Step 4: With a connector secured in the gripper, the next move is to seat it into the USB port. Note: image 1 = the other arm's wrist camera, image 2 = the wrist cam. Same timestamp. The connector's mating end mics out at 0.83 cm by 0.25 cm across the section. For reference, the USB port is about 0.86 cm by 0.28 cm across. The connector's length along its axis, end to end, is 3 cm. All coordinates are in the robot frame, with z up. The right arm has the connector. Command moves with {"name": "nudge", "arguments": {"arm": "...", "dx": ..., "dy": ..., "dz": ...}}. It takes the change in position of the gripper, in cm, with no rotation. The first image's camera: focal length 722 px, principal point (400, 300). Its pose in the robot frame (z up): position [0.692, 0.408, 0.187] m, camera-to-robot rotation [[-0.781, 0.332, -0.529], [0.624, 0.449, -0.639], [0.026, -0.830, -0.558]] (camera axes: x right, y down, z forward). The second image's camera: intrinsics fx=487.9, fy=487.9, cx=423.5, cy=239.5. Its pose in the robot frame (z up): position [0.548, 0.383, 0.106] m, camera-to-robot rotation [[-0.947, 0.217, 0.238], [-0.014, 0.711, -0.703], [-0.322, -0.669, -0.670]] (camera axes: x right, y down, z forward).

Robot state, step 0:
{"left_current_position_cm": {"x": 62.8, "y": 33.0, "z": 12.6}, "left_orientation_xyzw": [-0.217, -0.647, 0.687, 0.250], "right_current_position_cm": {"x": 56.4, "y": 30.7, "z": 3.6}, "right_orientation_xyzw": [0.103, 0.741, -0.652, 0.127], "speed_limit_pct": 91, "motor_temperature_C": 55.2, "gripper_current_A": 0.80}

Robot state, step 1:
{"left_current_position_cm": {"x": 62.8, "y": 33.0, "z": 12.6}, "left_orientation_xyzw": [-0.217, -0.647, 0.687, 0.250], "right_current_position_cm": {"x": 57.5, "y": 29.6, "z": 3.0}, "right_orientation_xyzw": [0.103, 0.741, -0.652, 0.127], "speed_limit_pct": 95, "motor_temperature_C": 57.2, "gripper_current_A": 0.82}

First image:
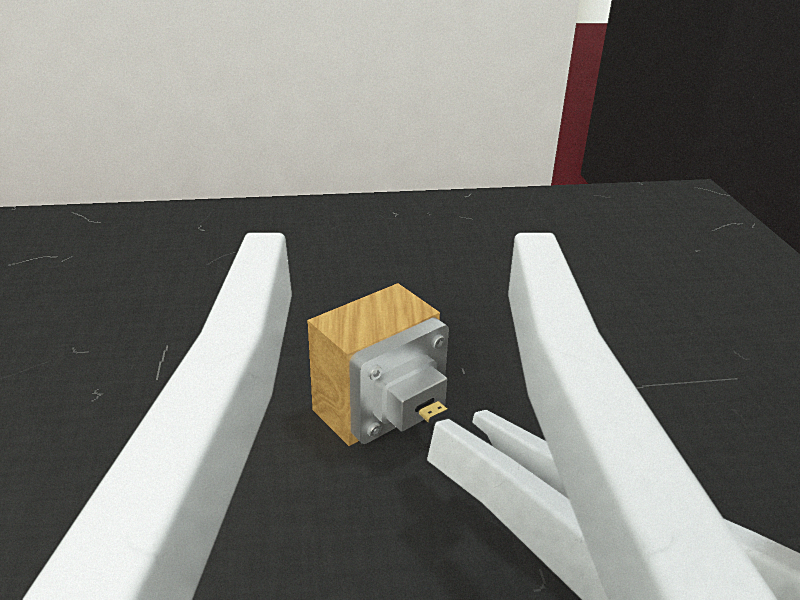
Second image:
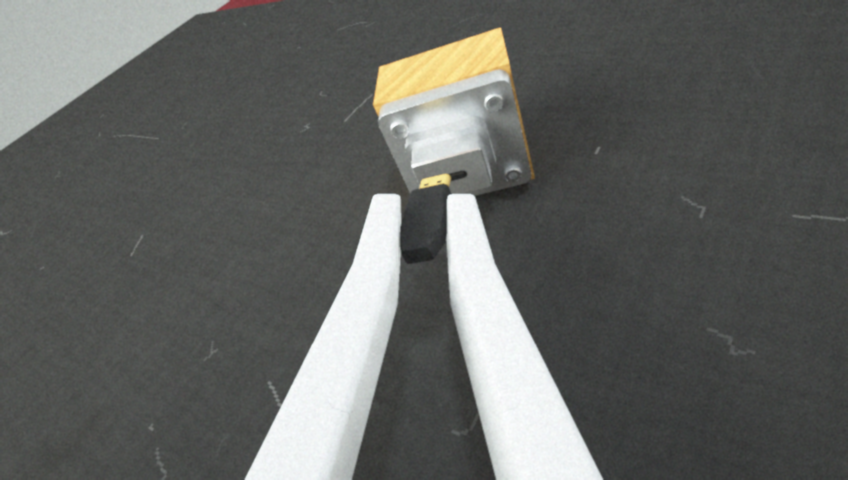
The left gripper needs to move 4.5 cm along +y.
{"name": "nudge", "arguments": {"arm": "left", "dx": 0.0, "dy": 4.5, "dz": 0.0}}
